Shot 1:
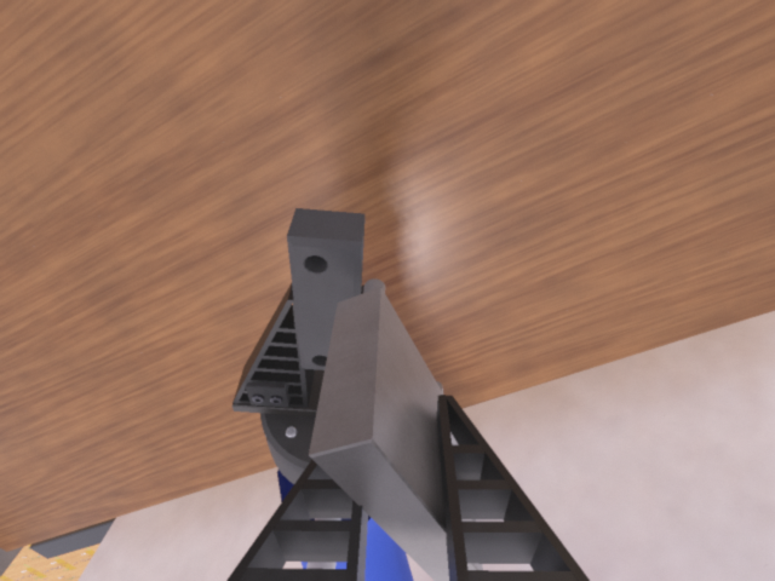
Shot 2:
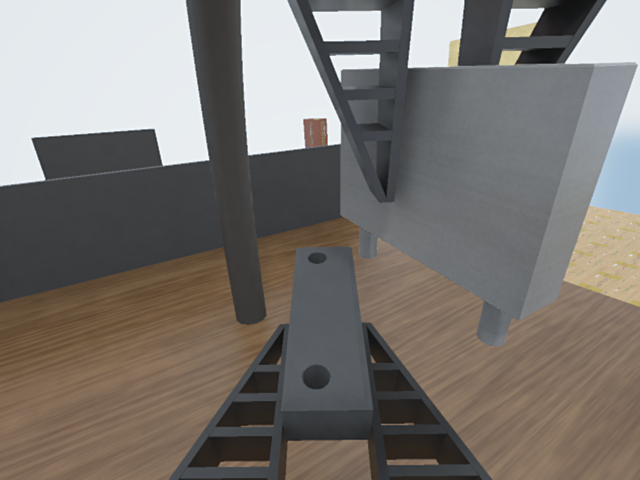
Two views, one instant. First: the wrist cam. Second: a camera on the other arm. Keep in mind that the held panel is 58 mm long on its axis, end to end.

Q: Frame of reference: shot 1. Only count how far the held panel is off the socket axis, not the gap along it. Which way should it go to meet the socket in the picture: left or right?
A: Left
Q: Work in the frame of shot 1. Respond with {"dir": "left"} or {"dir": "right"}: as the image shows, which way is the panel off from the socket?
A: {"dir": "right"}
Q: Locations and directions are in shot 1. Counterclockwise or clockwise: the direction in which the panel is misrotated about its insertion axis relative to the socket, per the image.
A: counterclockwise
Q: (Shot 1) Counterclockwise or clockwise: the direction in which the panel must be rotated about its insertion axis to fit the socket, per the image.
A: clockwise
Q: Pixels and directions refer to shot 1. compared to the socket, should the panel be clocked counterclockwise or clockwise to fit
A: clockwise
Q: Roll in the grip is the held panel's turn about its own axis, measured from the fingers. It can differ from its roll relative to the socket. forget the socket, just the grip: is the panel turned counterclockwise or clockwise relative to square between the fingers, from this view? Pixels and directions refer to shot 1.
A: counterclockwise
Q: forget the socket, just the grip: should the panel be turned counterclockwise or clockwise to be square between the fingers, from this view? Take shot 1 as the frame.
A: clockwise
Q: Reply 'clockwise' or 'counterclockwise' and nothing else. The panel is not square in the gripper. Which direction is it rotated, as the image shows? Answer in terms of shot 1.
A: counterclockwise
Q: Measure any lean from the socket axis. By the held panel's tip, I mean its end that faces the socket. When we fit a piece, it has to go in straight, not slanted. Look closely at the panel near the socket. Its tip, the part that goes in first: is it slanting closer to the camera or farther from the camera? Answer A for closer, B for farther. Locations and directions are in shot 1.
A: B
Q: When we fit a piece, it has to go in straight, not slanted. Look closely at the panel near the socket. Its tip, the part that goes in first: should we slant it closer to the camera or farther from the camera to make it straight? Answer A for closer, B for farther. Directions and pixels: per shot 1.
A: A
